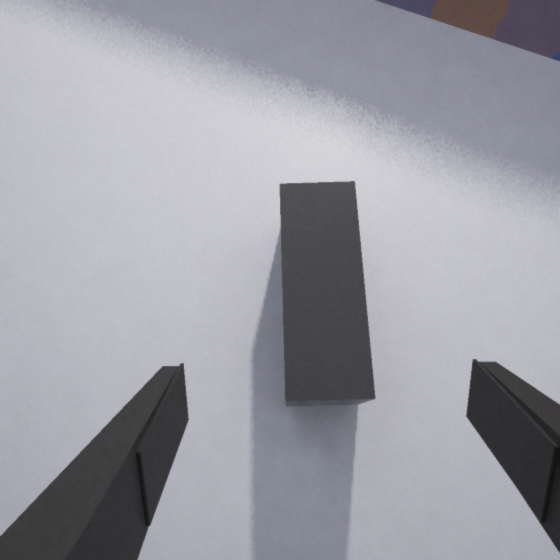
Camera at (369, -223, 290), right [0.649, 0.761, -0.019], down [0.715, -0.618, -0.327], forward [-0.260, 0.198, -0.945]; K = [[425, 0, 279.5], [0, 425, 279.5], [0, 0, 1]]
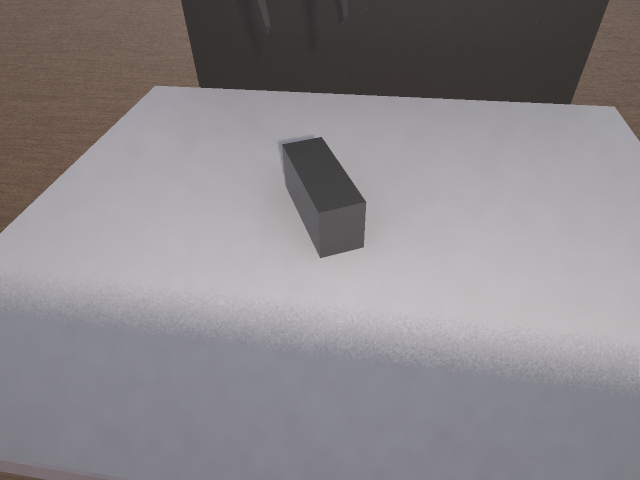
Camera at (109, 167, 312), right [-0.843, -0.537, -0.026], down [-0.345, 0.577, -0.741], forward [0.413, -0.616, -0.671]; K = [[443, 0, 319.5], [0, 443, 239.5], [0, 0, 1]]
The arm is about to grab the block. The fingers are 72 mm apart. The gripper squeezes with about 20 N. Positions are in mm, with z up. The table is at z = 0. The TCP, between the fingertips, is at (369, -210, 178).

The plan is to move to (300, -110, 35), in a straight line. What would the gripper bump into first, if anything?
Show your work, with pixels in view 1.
Path of the gripper's tip: (327, 390) to (349, 226)
Height above the table: 178 mm to 35 mm
After 152 mm, a finger hits the block at (285, 253).
Answer: The block

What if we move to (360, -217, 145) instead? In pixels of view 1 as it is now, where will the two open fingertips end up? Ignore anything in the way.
(176, 394) and (394, 391)

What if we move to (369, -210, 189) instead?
(175, 388) and (488, 383)

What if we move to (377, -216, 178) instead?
(185, 433) and (476, 429)

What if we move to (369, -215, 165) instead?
(181, 407) and (438, 404)

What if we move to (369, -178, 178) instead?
(279, 314) and (547, 310)

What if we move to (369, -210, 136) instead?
(213, 401) and (420, 398)
